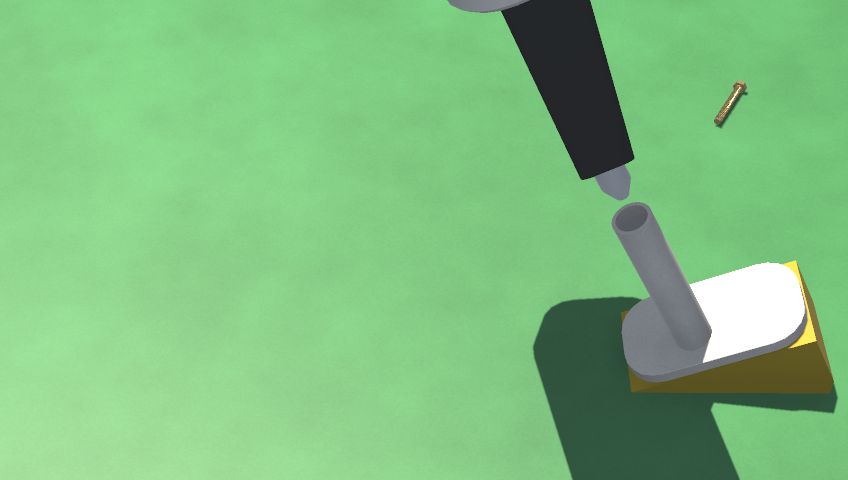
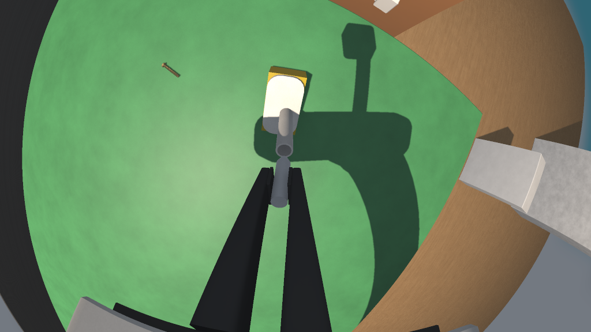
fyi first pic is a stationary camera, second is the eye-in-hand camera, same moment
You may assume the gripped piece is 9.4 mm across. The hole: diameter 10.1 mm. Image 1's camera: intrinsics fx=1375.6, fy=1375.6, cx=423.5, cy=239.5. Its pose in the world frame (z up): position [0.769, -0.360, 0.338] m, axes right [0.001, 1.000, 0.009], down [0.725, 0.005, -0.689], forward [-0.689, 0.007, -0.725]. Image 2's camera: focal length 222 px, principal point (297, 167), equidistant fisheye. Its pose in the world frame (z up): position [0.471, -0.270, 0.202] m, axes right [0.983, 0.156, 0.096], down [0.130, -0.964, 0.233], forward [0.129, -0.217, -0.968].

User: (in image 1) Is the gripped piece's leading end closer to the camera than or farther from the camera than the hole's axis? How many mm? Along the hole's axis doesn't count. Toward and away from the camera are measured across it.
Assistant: 0 mm
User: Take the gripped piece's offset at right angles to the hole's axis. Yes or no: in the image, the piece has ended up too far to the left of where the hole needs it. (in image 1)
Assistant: No
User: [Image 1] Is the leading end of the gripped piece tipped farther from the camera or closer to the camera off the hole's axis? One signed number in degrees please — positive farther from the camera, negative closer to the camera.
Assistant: -2.5
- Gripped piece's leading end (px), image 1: (622, 195)
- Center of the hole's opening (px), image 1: (631, 218)
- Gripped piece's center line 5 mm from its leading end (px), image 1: (616, 183)
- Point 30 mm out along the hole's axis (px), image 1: (596, 151)
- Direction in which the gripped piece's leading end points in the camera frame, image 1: [0.44, 0.65, 0.62]
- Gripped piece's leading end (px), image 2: (284, 158)
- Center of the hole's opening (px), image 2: (284, 150)
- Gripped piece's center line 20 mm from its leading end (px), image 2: (281, 178)
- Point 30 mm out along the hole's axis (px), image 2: (282, 178)
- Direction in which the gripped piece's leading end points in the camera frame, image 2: [0.03, -0.63, 0.77]
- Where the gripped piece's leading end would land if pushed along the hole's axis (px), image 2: (284, 149)
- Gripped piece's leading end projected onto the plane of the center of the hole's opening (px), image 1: (634, 217)
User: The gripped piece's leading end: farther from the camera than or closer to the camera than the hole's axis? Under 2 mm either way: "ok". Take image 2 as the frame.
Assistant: ok
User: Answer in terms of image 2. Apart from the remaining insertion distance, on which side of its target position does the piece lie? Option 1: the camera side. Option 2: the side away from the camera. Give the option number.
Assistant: 1
